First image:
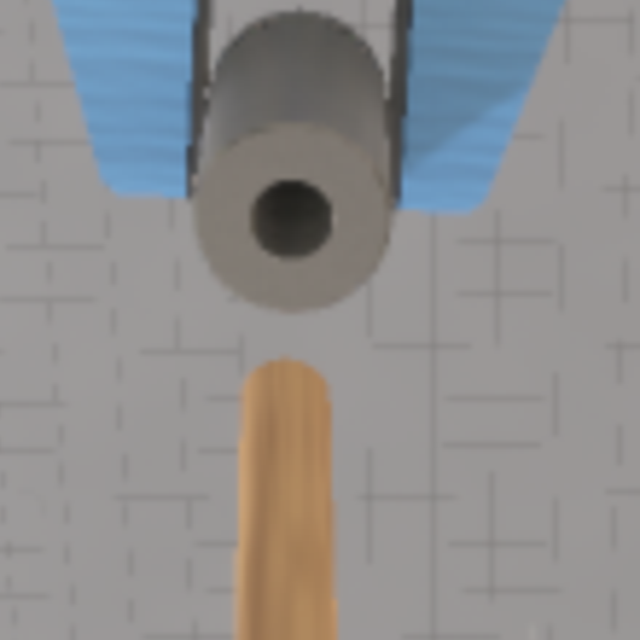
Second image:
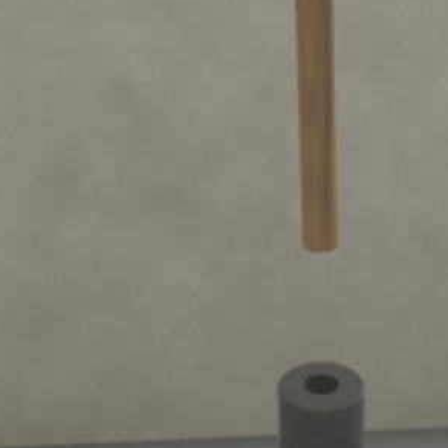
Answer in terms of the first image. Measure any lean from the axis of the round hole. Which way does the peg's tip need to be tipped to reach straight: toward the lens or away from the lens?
Away from the lens, by 7.6°.
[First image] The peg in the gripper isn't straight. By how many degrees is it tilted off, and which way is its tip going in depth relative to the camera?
7.6°, tip toward the camera
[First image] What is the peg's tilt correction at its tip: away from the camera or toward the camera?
The tip needs 7.6° away from the camera.
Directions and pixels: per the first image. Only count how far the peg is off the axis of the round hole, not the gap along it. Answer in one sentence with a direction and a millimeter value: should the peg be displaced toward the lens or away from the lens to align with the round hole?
It should be displaced 4.0 mm toward the lens.
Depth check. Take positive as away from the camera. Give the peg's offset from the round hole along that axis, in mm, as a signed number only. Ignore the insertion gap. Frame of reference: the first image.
+4.0
